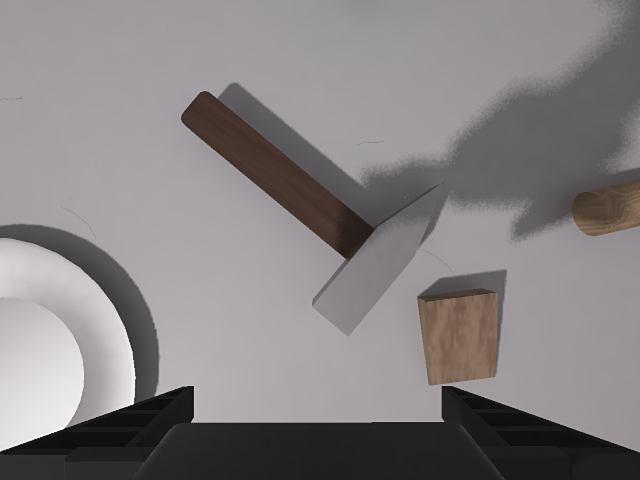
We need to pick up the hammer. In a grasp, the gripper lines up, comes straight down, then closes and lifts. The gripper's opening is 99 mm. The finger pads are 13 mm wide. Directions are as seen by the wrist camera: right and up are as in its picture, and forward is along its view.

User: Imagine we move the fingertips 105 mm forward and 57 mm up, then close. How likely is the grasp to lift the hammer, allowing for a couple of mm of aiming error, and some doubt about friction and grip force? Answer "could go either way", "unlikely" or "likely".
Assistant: unlikely

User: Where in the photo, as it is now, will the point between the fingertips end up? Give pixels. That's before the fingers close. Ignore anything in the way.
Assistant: (318, 251)

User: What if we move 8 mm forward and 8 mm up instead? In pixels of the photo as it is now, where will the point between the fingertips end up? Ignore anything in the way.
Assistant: (317, 374)

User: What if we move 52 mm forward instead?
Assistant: (318, 358)

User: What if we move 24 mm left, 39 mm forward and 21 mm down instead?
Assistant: (271, 409)

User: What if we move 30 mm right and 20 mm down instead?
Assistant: (393, 451)

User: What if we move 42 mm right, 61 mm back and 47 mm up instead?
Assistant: (496, 317)

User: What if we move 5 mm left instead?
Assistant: (304, 401)

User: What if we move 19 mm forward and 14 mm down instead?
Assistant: (318, 415)

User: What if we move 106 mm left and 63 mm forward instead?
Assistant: (133, 352)
